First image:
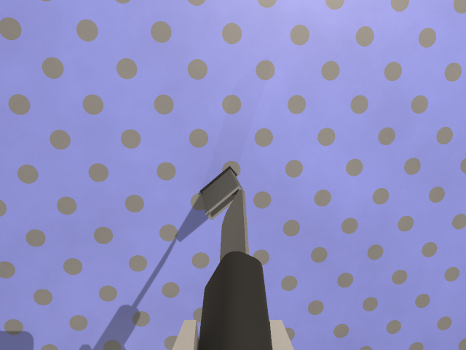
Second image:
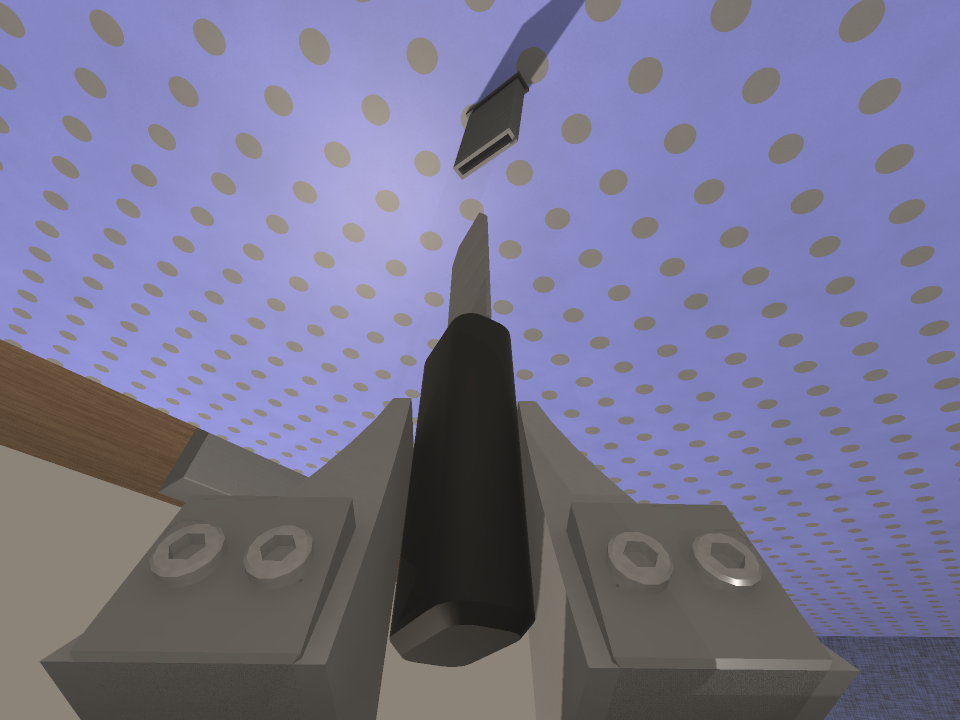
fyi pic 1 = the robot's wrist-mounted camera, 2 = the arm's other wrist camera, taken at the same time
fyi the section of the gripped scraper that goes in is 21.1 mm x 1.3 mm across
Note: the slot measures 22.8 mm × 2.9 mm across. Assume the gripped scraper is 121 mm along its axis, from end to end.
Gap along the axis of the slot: 31 mm
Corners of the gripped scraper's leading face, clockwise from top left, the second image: (479, 212), (481, 213), (460, 248), (458, 247)
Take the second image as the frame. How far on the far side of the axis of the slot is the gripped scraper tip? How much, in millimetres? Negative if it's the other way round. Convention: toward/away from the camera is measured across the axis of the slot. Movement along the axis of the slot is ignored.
11
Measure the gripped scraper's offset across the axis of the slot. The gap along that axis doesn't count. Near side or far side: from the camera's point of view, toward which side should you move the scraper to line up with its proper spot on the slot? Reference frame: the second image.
Near side
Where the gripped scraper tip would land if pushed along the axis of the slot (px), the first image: (226, 185)
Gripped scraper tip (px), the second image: (469, 230)
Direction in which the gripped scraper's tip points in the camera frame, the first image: [0.00, -0.37, 0.93]
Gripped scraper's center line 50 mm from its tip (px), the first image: (233, 260)
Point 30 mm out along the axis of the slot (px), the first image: (230, 221)
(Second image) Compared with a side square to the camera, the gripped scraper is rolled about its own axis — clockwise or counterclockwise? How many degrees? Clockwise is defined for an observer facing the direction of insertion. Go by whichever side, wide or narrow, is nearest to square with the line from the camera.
Clockwise, 27°
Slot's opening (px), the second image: (484, 155)
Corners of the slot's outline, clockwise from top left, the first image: (208, 213), (238, 189), (241, 192), (211, 217)
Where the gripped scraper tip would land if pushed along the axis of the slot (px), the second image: (480, 182)
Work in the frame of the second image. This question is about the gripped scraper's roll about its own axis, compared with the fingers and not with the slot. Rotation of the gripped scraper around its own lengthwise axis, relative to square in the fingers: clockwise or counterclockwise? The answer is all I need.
Clockwise
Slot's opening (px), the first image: (225, 203)
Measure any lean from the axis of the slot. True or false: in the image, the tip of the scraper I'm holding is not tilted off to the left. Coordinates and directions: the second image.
False
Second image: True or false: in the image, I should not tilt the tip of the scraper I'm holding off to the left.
True
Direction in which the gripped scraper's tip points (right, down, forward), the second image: [0.00, -0.68, 0.73]
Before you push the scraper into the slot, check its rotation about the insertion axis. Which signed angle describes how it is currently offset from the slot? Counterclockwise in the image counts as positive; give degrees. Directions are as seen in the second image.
+24°
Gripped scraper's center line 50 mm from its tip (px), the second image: (467, 321)
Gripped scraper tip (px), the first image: (233, 201)
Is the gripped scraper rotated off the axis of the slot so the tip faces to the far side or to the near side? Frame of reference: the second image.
Far side
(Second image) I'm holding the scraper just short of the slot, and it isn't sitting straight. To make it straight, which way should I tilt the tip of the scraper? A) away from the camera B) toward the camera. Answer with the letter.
B
